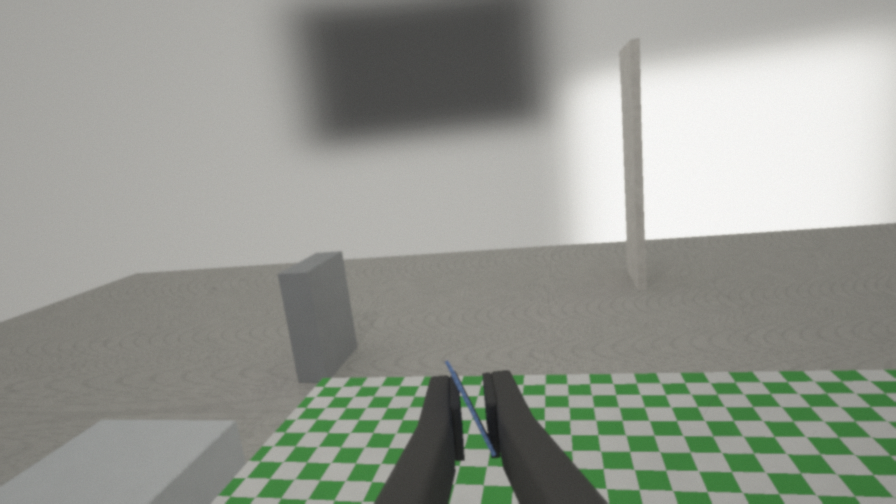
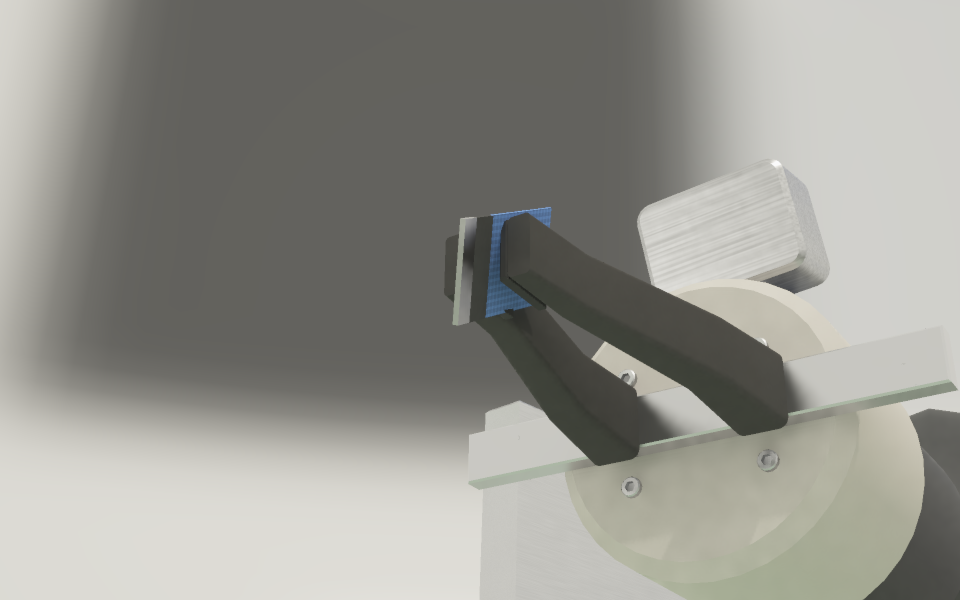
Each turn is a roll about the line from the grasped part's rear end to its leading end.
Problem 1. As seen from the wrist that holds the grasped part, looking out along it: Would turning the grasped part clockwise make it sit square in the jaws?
Yes

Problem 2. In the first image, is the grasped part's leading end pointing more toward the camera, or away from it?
Away
